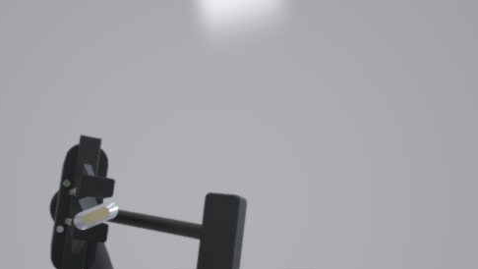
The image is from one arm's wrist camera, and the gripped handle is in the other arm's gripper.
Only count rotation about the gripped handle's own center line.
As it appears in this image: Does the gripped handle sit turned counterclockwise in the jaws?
Yes

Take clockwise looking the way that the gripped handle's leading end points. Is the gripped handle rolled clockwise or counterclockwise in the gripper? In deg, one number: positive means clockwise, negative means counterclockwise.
30

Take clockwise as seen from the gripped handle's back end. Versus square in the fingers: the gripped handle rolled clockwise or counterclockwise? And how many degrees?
Clockwise, 30 degrees
